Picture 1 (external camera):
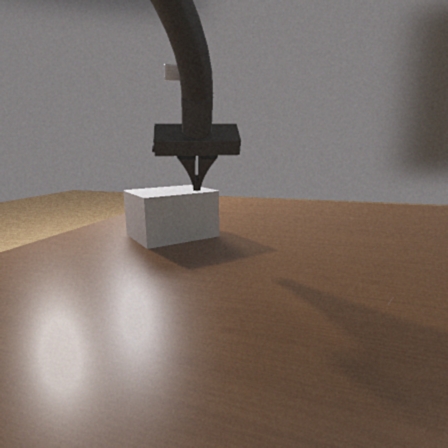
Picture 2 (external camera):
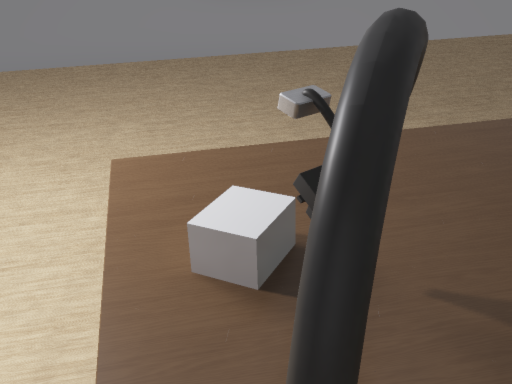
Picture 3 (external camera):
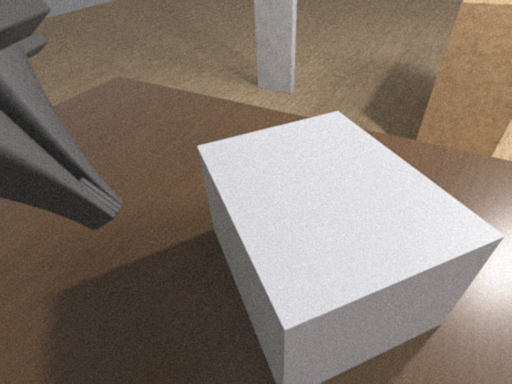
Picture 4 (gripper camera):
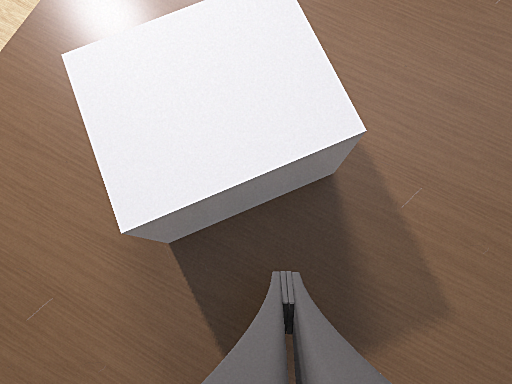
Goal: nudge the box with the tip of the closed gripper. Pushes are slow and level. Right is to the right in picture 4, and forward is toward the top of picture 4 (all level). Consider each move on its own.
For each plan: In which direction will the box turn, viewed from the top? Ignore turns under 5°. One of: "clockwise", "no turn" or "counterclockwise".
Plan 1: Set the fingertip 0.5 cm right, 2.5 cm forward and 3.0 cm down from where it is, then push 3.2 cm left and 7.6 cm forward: counterclockwise
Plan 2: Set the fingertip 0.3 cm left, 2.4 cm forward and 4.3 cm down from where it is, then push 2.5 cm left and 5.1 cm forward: no turn
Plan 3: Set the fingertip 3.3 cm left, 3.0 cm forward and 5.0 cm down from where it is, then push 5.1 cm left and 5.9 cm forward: clockwise
